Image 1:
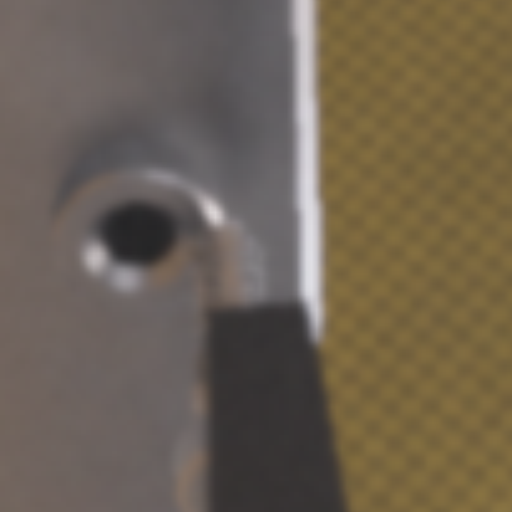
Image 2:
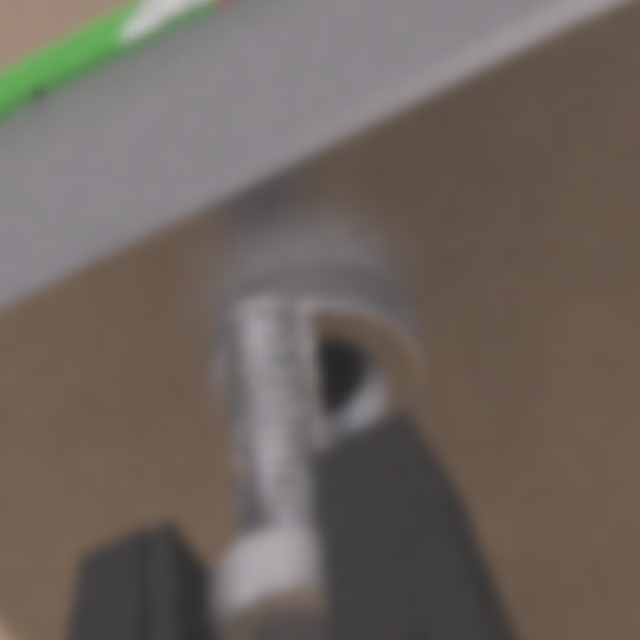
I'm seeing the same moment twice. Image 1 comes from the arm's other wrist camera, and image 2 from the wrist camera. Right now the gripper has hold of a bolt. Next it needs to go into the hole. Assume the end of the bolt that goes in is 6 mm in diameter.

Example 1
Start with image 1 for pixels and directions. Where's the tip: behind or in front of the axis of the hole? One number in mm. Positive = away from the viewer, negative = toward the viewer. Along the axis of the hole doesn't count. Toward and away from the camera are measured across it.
-0.4
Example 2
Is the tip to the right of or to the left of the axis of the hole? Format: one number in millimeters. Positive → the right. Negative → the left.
7.2
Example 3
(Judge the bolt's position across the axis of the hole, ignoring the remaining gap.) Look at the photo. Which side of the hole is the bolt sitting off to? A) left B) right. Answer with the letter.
B
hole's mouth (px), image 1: (138, 245)
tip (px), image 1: (224, 248)
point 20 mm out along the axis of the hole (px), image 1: (141, 398)
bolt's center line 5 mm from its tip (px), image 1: (226, 285)
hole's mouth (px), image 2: (319, 389)
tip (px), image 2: (267, 331)
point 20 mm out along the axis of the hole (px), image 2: (339, 583)
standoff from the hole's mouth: 1.5 mm
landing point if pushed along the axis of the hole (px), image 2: (266, 317)
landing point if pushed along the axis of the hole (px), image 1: (223, 237)
